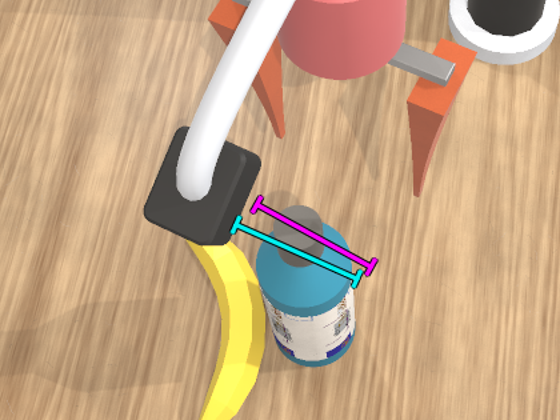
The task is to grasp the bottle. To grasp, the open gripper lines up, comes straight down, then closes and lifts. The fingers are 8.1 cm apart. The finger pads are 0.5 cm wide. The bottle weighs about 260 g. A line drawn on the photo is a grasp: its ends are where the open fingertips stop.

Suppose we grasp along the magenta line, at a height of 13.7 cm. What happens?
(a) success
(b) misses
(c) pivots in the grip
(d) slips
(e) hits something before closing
d
